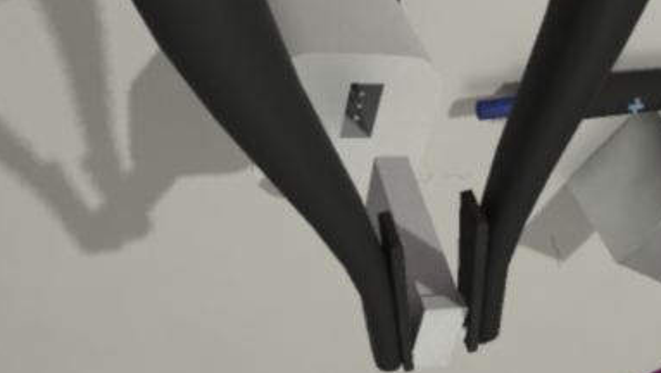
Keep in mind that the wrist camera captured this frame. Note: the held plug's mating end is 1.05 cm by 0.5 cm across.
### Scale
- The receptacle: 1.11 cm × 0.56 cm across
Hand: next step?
Tilt the held plug's tail end 2° to the right, pivoting on its leading end. Twist it 3° clockwise, as seen from its tail end. Shift the held plug 1 mm to the right and 1 mm toward the viewer. Then push it straight in.
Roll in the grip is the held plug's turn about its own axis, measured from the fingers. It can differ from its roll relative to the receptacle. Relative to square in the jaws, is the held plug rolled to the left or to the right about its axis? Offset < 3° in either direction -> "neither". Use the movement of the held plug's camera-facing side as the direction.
right
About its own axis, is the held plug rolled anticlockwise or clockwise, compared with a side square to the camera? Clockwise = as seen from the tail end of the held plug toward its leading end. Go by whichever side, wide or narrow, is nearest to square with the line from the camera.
clockwise
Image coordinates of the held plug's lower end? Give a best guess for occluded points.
(385, 182)
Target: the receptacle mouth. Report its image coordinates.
(361, 111)
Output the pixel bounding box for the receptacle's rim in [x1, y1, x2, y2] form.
[339, 83, 384, 138]
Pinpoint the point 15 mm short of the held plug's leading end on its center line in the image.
(408, 254)
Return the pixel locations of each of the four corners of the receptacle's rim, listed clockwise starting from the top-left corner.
(351, 83), (384, 84), (370, 138), (339, 138)
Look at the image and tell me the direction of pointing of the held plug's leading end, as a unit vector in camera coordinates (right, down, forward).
[-0.28, -0.76, 0.58]
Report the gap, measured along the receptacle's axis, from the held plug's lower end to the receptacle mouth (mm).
16
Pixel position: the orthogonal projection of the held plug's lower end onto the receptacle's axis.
(387, 175)
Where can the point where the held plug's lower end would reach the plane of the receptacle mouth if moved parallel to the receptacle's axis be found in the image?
(359, 118)
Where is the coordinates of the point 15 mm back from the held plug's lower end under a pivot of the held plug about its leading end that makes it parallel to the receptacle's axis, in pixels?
(413, 254)
